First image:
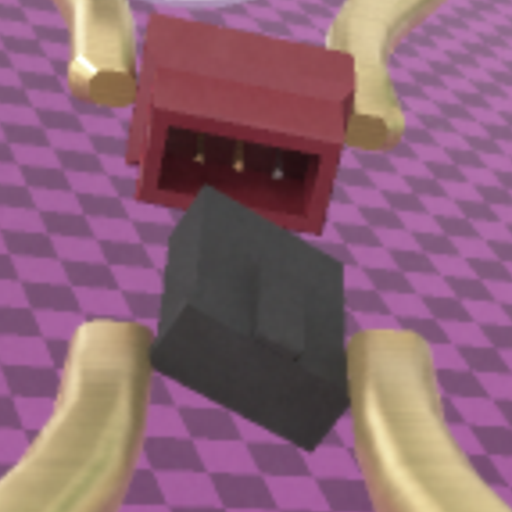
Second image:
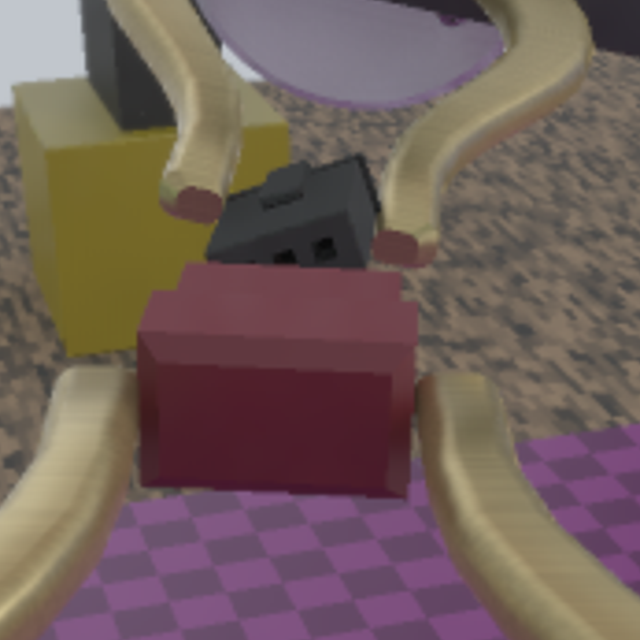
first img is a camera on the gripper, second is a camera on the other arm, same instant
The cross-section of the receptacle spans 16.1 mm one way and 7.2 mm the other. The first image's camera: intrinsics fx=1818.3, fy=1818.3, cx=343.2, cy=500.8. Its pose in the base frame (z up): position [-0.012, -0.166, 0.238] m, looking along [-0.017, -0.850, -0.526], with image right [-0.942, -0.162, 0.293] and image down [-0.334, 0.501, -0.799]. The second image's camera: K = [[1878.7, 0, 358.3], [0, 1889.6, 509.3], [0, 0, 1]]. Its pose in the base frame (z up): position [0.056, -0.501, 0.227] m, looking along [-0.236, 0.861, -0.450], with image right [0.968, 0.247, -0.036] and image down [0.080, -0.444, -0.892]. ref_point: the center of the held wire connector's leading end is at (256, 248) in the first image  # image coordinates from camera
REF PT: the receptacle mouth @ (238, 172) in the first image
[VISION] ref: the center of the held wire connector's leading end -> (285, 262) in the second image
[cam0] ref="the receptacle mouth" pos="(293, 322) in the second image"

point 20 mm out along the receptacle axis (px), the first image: (237, 259)
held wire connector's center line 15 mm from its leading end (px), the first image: (253, 330)
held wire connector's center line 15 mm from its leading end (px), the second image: (296, 223)
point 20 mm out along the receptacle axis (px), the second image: (305, 252)
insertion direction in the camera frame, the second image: [-0.04, 0.45, -0.89]
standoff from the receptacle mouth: 17 mm
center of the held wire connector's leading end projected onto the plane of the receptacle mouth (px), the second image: (273, 321)
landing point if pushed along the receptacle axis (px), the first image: (256, 176)
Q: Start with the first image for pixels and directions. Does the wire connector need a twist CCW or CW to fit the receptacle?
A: It needs a 21° twist CCW.
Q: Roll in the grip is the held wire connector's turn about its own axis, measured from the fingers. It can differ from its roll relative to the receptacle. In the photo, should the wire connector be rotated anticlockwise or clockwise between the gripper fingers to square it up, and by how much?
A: It should be rotated 31° anticlockwise between the fingers.
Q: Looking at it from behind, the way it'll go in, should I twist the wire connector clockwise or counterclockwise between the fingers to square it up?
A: counterclockwise
